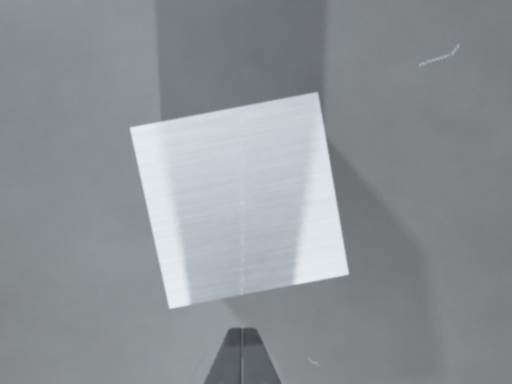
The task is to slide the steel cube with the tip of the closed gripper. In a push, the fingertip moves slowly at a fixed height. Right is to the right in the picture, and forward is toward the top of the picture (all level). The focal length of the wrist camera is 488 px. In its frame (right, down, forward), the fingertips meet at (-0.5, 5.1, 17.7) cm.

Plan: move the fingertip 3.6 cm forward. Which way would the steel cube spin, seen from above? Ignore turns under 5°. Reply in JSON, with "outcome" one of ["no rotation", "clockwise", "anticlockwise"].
{"outcome": "no rotation"}

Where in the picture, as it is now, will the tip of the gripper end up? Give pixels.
(242, 236)

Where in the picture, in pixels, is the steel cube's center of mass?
(242, 191)
